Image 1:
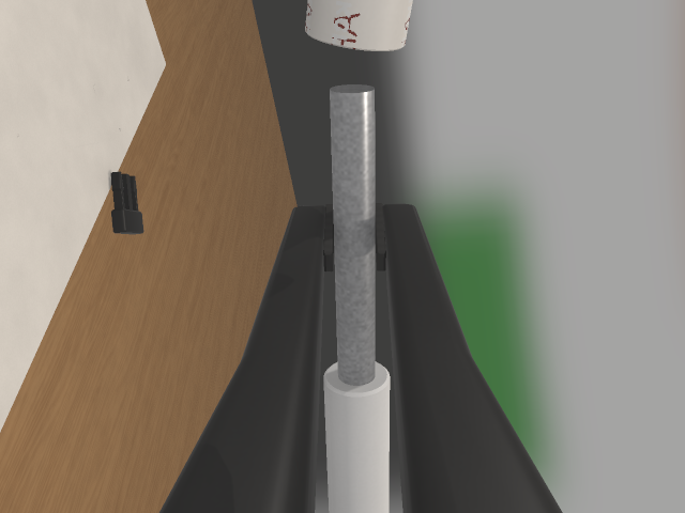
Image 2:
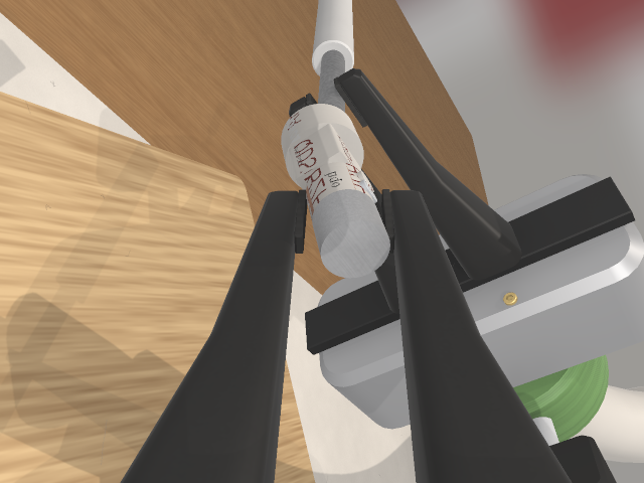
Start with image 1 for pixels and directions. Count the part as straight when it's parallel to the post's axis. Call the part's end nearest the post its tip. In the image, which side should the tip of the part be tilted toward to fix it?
Right

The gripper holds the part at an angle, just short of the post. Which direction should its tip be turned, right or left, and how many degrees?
Right, 9.0 degrees

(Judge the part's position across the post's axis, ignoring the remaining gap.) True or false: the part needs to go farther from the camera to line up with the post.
False

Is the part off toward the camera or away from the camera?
away from the camera

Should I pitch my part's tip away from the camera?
No.

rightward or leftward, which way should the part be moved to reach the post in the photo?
leftward
